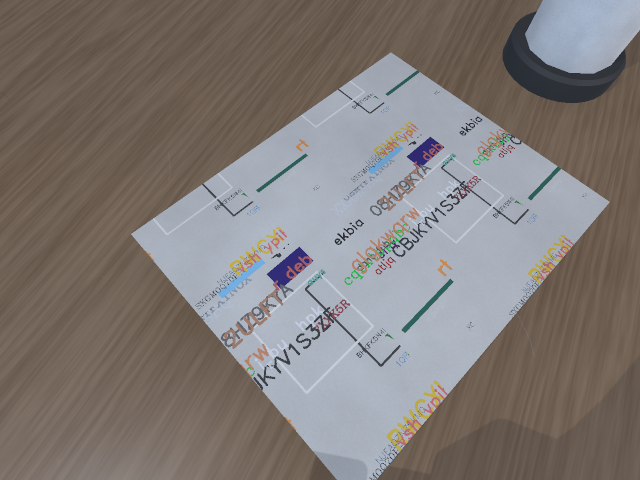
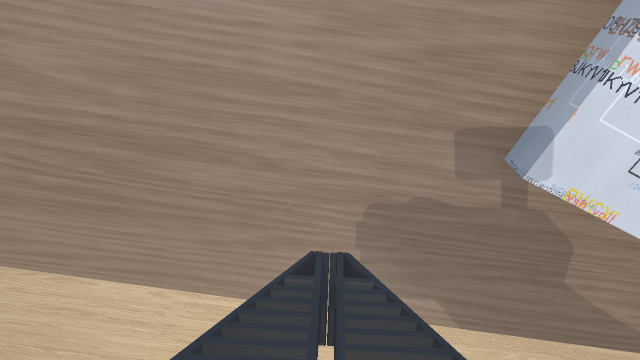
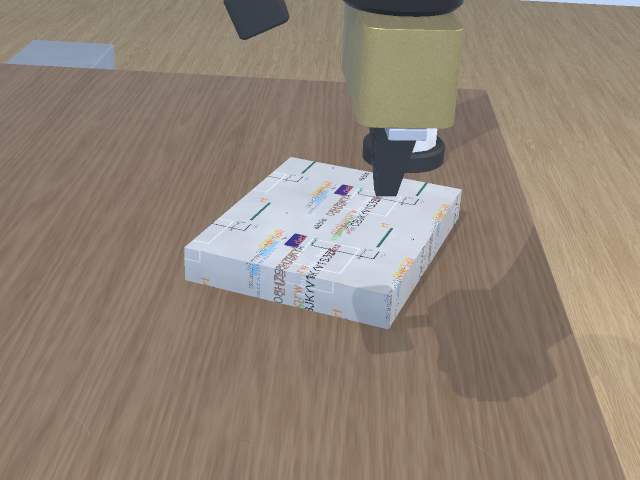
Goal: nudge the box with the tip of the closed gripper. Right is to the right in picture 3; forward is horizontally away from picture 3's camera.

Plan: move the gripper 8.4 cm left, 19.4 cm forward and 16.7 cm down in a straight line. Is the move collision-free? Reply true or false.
false
